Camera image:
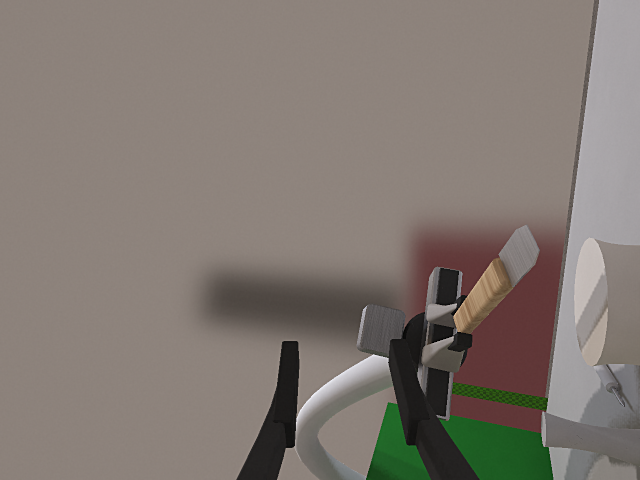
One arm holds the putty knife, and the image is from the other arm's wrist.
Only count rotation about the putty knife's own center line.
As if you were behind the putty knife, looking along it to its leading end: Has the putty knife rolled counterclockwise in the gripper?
No
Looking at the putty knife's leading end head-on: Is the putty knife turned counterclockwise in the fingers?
Yes
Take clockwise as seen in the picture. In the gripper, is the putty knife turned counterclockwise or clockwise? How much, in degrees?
Counterclockwise, 21 degrees
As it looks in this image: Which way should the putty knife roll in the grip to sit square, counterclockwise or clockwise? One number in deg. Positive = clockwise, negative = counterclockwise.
+21
